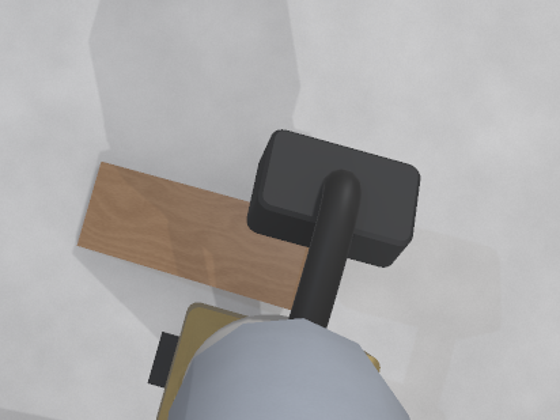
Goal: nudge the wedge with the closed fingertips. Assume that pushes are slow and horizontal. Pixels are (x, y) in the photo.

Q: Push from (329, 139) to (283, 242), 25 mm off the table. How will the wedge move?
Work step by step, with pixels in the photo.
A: In the photo, it goes mostly down.
The center of mass is at (223, 242).
The push's line passes right of the center of mass.
Pushing down, right of the center of mass, turns it clockwise.
Answer: It slides, and turns clockwise by about 15° (seen from above).
